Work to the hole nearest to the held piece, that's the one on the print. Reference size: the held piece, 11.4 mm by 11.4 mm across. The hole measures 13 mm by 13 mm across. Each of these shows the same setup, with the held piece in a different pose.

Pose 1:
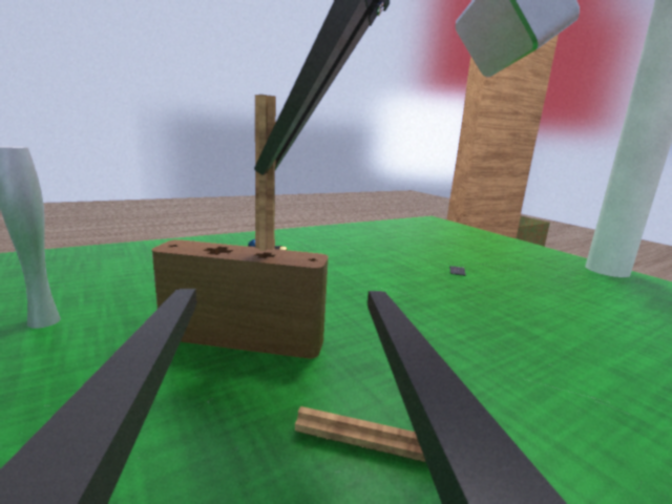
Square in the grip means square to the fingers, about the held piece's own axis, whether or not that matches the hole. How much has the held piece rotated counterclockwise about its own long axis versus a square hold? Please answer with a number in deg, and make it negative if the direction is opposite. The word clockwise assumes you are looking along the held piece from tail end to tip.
0.0
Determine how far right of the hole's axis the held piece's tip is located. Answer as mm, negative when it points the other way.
0
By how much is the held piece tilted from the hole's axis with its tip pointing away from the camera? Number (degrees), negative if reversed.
0.0
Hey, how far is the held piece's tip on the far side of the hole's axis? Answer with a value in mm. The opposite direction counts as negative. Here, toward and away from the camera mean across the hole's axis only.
0
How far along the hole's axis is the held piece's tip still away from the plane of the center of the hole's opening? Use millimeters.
5 mm

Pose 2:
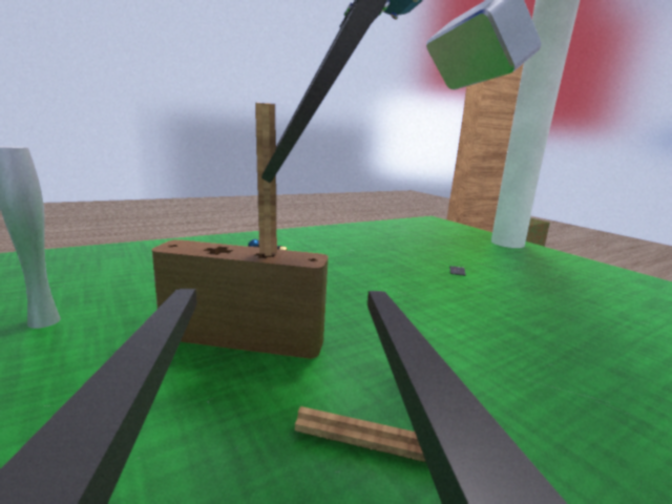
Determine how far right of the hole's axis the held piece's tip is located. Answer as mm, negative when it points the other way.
2
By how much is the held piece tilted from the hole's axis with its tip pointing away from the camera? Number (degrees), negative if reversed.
5.0
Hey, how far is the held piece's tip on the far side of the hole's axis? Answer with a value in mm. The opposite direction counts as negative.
4
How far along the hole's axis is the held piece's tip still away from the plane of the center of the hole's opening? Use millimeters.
1 mm

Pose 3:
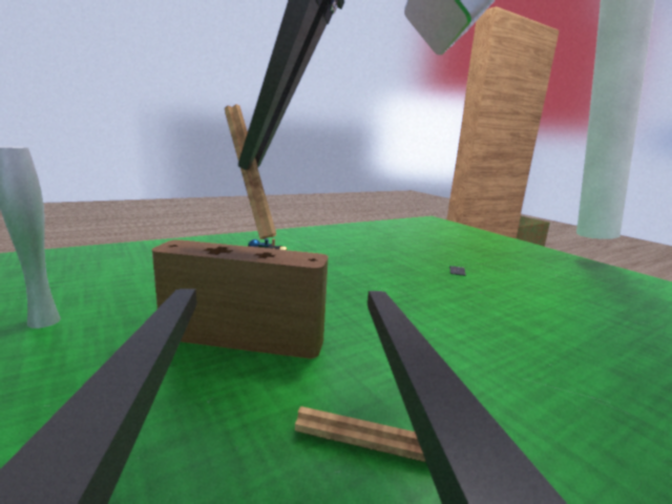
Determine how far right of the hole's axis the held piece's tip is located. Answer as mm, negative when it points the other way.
2
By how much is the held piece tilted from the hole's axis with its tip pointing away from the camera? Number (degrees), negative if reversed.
-28.4
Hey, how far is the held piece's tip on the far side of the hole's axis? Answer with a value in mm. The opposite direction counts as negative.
2
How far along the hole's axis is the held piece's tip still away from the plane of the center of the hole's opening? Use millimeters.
12 mm
